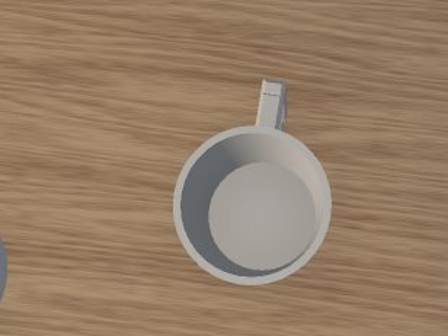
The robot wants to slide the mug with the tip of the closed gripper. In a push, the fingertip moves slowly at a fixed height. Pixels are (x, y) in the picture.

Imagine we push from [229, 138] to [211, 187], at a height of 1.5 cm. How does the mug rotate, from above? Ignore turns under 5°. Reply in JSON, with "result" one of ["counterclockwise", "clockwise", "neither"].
{"result": "counterclockwise"}

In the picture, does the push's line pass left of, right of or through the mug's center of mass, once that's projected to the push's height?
Left of it

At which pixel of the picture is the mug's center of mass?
[260, 199]
